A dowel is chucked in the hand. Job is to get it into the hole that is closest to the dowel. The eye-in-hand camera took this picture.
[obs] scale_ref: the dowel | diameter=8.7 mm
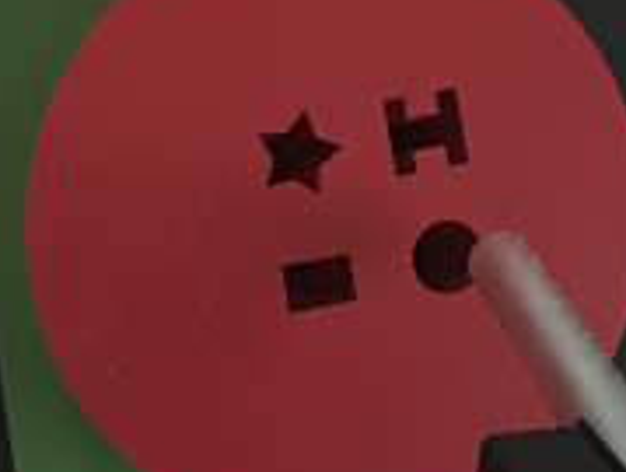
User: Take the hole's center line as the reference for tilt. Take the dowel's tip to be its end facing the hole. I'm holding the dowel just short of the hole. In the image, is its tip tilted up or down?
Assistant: Up
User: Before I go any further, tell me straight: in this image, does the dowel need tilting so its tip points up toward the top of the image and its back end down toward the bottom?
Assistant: No
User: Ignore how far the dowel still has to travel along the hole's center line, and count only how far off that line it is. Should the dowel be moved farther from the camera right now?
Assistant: No
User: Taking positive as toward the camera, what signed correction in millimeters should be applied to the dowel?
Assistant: +2.5 mm
